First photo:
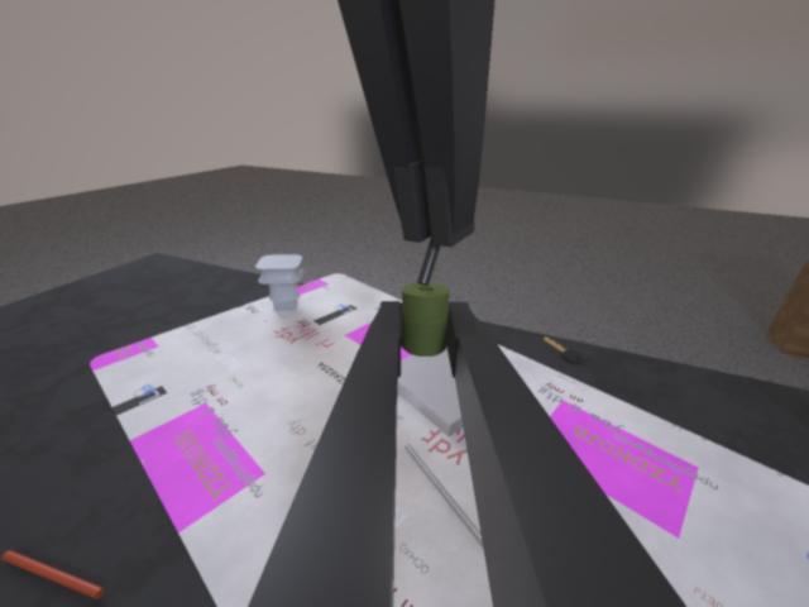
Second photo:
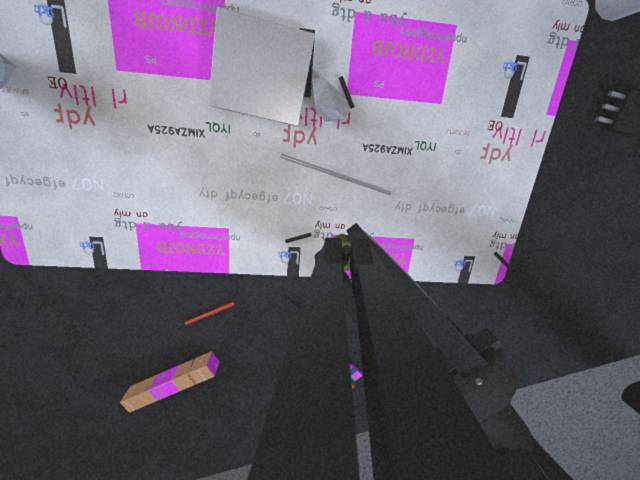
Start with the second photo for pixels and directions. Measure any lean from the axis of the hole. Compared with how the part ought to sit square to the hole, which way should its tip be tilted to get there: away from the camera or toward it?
Toward it

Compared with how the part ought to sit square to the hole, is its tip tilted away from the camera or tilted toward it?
Away from the camera

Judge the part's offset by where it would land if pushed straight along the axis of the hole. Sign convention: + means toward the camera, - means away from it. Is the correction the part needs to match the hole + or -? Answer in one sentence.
The correction is +.

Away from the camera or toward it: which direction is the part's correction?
Toward the camera.
